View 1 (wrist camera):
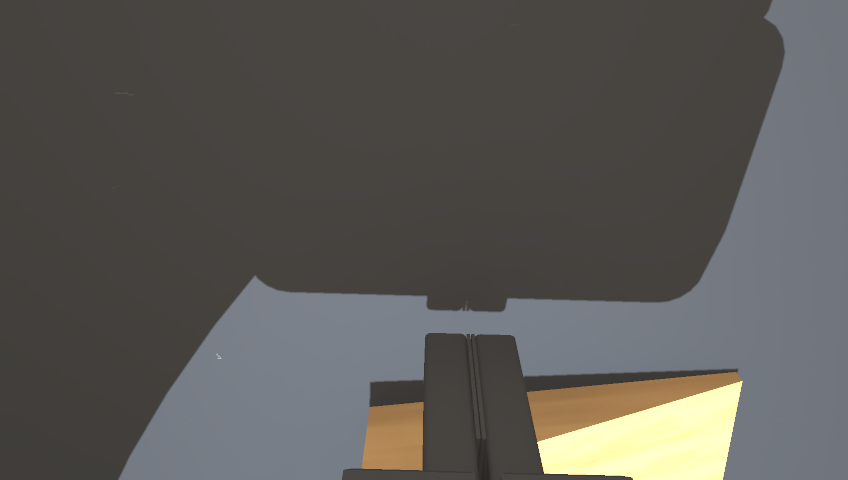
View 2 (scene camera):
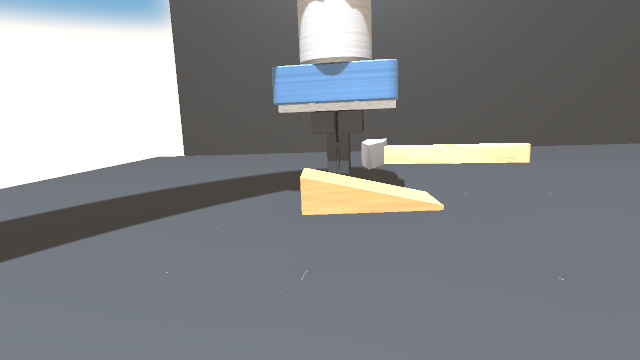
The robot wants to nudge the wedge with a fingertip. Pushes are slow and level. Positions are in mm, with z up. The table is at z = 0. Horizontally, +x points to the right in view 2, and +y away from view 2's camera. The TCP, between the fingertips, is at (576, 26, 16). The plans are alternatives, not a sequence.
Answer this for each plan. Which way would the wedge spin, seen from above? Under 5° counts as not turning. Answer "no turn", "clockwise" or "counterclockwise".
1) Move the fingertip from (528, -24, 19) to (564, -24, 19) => no turn
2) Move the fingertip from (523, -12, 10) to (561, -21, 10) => no turn
